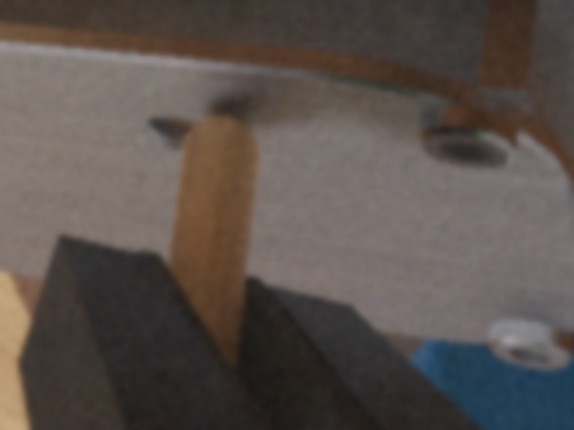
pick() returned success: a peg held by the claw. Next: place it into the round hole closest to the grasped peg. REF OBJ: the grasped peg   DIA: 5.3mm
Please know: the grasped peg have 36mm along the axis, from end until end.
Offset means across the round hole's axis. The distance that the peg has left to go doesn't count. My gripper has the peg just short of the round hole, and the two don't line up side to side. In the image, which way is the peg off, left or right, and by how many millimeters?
Right, 2.5 mm
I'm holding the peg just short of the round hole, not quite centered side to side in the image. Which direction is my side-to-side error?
Rightward.
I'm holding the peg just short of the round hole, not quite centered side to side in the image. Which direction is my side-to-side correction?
Leftward.
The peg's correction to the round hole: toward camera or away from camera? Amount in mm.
Away from camera, 5.0 mm.
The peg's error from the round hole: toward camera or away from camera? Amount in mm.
Toward camera, 5.0 mm.
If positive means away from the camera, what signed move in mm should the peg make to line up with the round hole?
+5.0 mm
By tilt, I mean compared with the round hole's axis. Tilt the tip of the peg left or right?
Right
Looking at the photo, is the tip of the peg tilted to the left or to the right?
To the left.
